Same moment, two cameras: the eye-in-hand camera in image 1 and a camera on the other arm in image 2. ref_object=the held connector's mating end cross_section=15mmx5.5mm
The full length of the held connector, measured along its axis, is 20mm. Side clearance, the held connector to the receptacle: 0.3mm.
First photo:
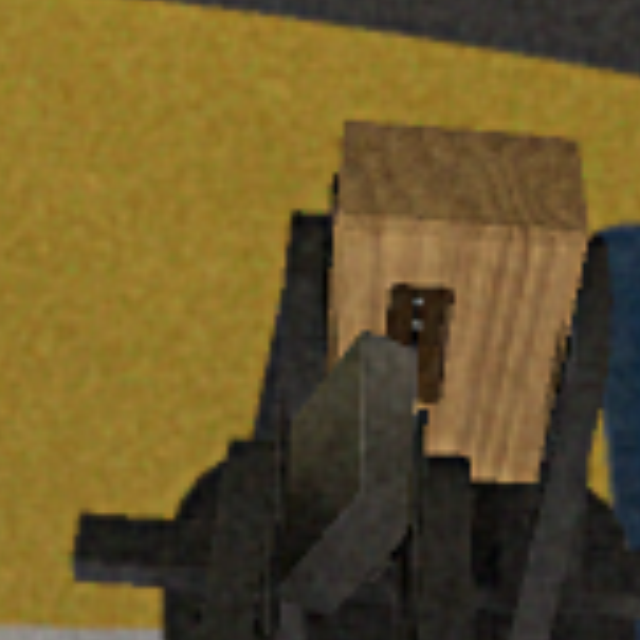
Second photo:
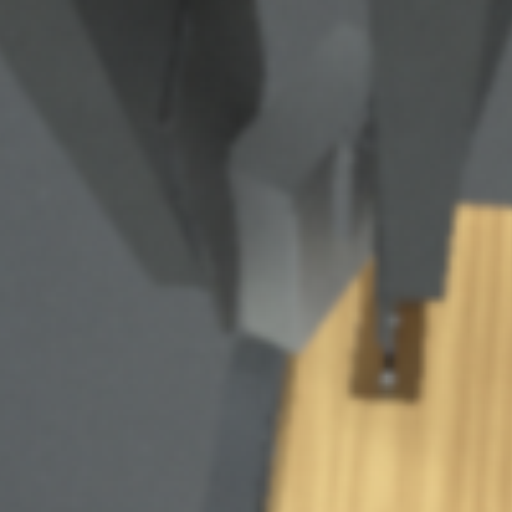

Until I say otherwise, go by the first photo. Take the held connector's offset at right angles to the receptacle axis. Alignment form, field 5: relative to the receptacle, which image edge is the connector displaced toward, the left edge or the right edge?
Left edge

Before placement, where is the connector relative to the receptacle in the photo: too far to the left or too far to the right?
It's too far to the left.

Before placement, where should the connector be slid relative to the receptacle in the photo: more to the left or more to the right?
It should be slid more to the right.

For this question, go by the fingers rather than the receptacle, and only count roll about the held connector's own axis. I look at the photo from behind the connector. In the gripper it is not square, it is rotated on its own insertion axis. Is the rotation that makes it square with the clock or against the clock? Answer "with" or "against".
against

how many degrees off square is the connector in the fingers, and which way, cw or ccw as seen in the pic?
25° cw

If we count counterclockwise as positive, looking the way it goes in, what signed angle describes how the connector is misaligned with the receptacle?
-25°
